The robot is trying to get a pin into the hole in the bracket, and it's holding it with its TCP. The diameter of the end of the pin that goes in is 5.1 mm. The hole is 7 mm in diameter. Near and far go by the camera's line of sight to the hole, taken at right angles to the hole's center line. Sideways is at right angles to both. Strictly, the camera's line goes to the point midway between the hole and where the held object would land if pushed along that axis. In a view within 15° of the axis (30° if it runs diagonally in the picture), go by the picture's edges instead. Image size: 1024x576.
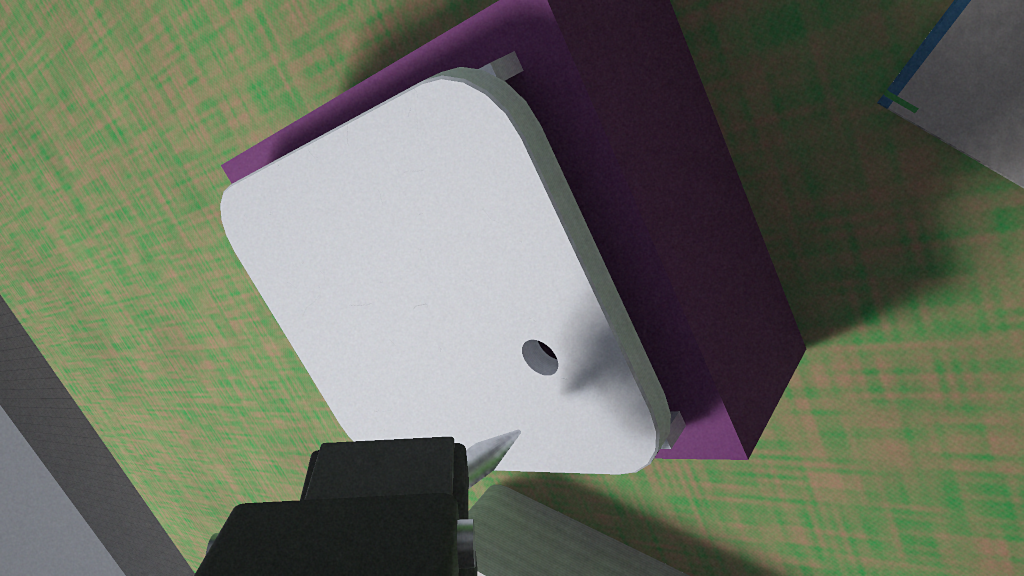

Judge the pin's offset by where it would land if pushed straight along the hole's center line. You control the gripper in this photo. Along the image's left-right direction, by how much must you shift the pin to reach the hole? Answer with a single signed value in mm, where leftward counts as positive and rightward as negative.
+5.6 mm
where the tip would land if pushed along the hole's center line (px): (541,406)
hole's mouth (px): (539,357)
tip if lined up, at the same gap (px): (516,381)
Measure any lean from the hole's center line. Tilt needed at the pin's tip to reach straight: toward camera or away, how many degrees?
Away, 7°
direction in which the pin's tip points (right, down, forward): [0.73, -0.42, 0.55]
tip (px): (519,431)
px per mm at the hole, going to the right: 6.2
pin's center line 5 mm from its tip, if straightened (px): (502,450)
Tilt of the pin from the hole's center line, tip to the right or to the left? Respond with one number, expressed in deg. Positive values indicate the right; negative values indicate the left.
11
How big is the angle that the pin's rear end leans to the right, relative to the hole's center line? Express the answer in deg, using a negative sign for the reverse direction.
-11
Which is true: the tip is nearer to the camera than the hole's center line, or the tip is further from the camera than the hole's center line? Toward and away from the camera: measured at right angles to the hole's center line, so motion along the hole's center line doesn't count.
further
